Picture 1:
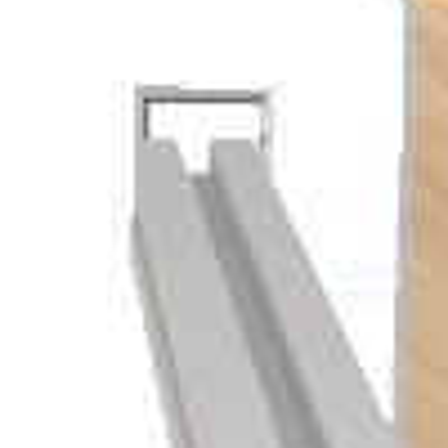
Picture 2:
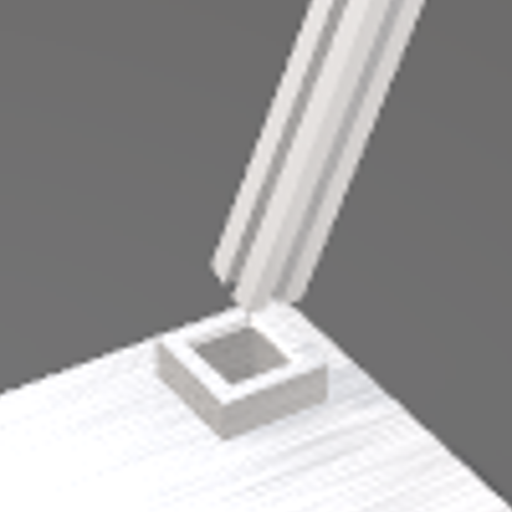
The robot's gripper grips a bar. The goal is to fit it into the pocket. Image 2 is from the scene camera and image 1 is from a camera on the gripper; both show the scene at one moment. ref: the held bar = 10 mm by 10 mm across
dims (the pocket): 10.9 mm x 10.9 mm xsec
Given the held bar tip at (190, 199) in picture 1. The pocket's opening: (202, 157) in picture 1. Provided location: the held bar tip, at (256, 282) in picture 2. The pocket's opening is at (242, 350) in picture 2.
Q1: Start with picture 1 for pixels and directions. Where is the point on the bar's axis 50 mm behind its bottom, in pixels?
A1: (258, 404)
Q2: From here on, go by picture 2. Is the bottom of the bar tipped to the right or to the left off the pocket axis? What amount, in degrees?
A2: left, 14 deg
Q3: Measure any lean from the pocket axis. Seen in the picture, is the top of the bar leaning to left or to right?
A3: right
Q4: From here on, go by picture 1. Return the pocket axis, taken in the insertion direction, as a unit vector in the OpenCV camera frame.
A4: [0.10, -0.15, 0.98]
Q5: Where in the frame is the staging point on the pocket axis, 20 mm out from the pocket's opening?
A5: (198, 151)
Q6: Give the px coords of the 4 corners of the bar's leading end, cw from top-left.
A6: (132, 139), (253, 139), (247, 257), (129, 257)
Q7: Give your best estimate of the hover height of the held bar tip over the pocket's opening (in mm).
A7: 15.2 mm
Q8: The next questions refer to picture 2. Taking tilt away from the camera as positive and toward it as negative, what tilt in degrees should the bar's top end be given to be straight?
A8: +9°
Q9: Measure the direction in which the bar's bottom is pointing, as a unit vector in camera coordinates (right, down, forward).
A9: [-0.27, 0.73, 0.63]
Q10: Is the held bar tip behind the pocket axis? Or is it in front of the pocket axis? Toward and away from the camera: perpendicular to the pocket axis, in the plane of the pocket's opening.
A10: in front
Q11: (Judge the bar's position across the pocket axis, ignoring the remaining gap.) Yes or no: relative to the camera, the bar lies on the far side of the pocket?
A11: No
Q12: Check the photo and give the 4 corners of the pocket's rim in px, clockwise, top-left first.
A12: (192, 342), (252, 319), (292, 357), (231, 381)
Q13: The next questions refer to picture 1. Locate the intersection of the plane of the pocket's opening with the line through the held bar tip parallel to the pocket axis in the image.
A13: (193, 199)
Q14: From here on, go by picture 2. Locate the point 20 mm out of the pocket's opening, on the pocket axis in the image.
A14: (247, 241)
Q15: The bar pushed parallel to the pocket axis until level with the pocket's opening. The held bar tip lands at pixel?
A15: (252, 365)
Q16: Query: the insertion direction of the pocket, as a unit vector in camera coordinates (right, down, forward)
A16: [-0.04, 0.85, 0.52]
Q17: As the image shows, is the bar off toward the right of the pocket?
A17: Yes
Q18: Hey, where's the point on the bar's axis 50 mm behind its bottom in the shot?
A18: (353, 36)
